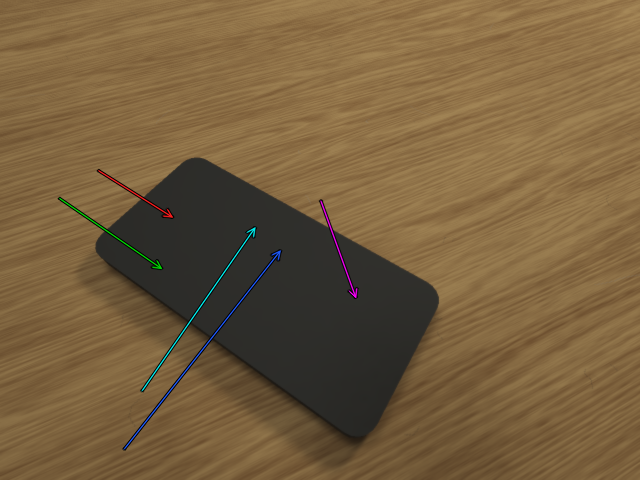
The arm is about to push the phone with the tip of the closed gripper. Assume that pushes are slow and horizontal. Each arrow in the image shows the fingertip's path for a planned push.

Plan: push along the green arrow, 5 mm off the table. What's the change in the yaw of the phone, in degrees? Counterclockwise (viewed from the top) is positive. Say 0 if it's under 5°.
8
